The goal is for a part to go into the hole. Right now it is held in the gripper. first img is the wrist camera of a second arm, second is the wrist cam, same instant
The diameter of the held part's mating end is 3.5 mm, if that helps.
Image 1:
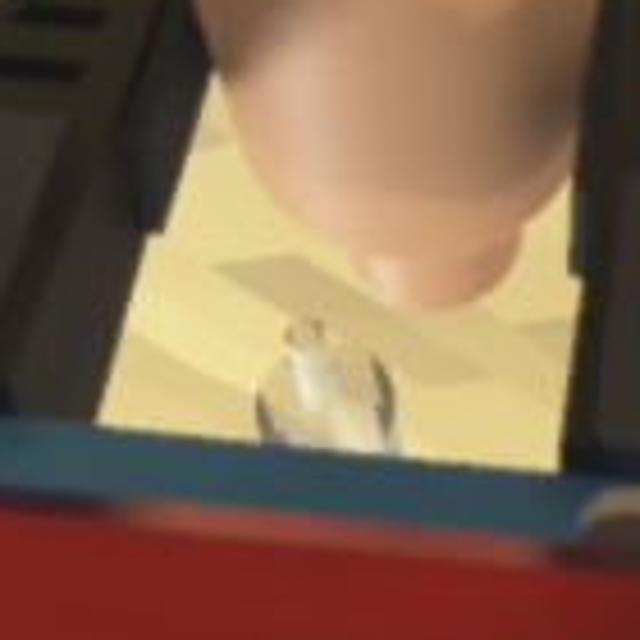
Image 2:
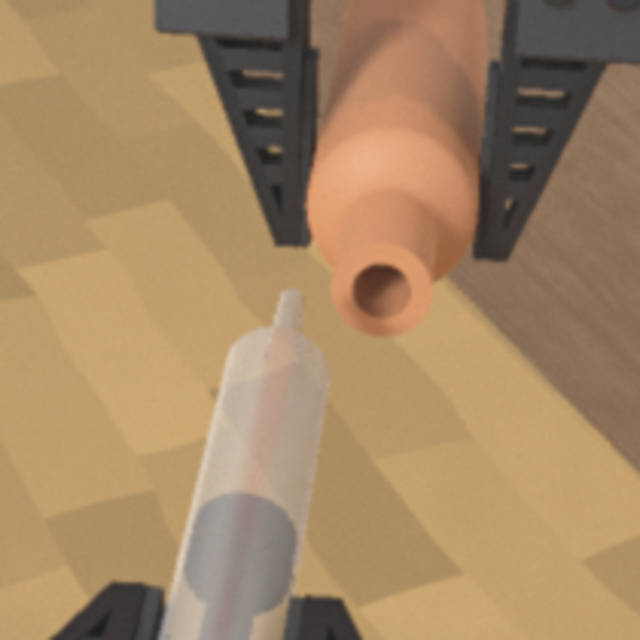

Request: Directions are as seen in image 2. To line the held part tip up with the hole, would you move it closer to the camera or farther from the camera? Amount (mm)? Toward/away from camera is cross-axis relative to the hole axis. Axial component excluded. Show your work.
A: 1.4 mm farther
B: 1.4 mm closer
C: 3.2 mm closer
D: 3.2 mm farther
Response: Image 2: leading end at (292, 299), hole at (381, 291)
Image 1: leading end at (304, 334), hole at (434, 229)
Let g be the gap along the axis, d the offset away from image 2's camera, and s the offset to the right in image 2
s ≈ -10.5 mm
In image 2 it looks 2.3 mm out along the axis: 0.5 g + 0.87 d + 0.05 s = 2.3
In image 1 it looks 6.5 mm out along the axis: 0.43 g - 0.9 d + 0.12 s = 6.5
Solving: g = 11.3 mm, d = -3.2 mm
So: D
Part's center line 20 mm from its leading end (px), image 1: (331, 425)
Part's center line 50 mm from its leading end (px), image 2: (237, 575)
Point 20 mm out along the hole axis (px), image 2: (369, 381)
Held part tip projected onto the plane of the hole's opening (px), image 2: (302, 251)
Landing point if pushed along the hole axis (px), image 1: (286, 273)
